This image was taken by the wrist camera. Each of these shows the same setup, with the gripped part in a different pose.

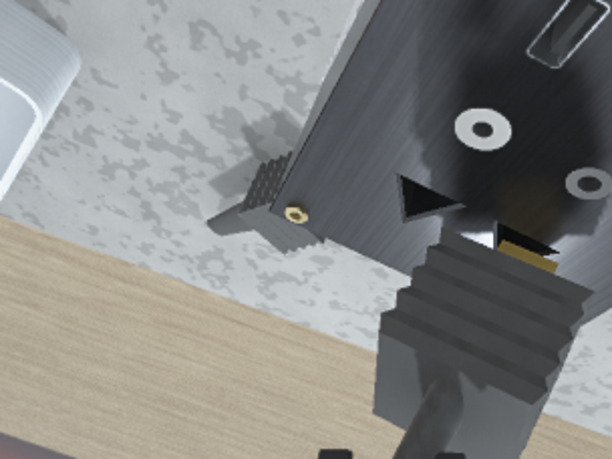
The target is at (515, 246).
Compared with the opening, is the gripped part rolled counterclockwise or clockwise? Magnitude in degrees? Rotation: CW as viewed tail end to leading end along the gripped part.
counterclockwise, 23 deg

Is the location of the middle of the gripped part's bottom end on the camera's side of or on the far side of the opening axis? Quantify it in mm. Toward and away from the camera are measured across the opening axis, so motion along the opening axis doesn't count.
far side, 1.2 mm

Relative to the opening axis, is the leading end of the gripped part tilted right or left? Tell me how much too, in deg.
right, 15 deg
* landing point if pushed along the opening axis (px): (529, 252)

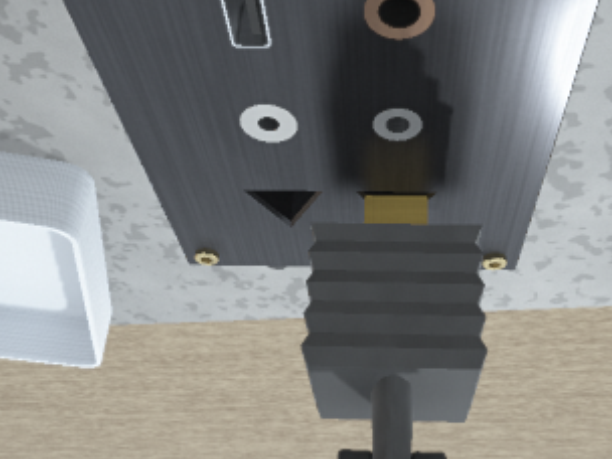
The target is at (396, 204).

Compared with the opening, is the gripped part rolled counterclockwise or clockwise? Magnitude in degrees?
0 deg

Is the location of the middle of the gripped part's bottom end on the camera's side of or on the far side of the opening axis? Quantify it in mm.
0.0 mm

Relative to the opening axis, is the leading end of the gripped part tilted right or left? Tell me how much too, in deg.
0 deg
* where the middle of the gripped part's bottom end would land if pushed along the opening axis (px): (396, 204)

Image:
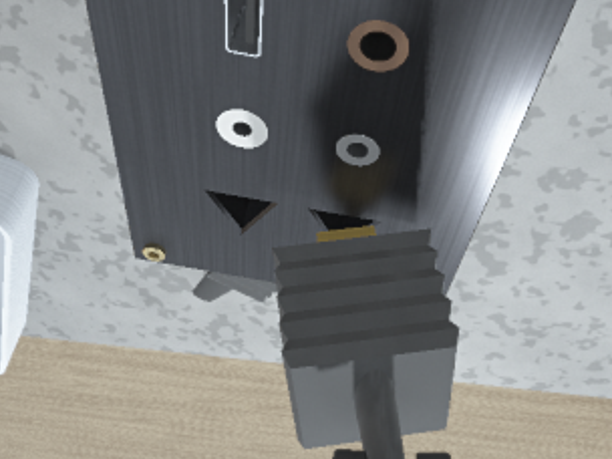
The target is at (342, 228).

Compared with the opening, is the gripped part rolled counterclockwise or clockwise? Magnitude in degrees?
counterclockwise, 9 deg

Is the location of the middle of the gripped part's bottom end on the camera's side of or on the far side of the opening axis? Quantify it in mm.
camera's side, 1.7 mm

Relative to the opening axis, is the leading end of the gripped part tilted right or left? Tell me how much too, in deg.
left, 14 deg
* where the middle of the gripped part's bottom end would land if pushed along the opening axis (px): (348, 224)

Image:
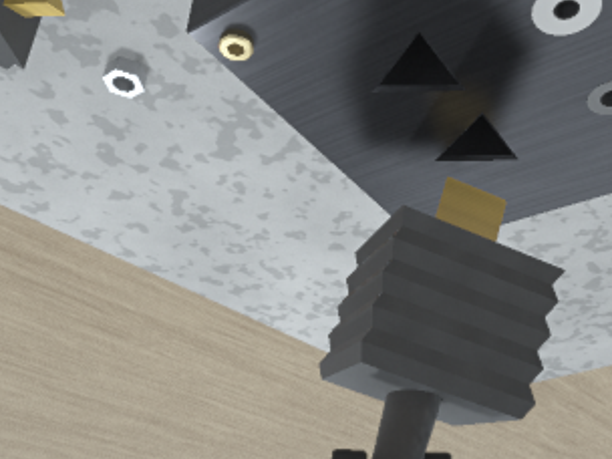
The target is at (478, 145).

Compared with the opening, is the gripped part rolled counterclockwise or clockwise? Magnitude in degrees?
counterclockwise, 39 deg

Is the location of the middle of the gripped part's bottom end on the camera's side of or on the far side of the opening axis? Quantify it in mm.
far side, 6.2 mm

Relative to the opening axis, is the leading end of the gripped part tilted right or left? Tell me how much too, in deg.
right, 16 deg
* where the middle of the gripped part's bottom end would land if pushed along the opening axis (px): (468, 166)

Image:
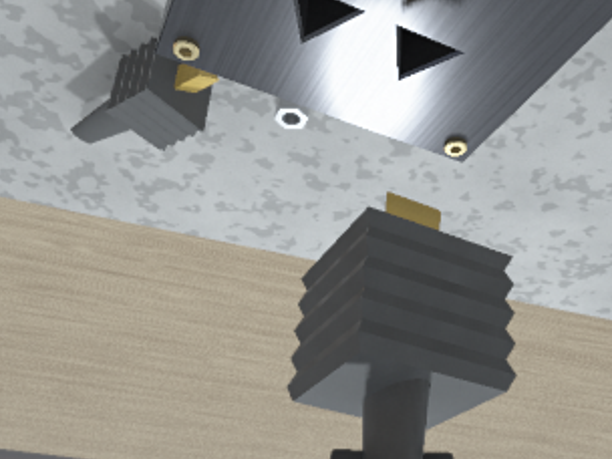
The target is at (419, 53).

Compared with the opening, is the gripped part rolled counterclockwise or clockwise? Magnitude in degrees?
0 deg

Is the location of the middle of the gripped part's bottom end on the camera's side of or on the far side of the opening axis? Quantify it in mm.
far side, 13.3 mm

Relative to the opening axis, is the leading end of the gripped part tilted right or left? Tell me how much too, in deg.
right, 2 deg
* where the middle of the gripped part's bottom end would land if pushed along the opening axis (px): (407, 99)

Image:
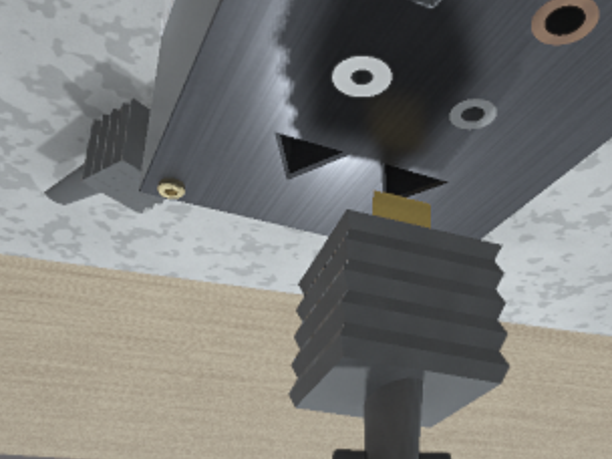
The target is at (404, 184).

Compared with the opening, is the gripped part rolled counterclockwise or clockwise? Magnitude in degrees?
counterclockwise, 7 deg

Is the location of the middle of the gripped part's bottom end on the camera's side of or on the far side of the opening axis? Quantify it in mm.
camera's side, 1.3 mm

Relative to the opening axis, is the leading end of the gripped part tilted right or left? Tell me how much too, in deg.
right, 3 deg
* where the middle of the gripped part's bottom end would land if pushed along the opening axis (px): (394, 181)
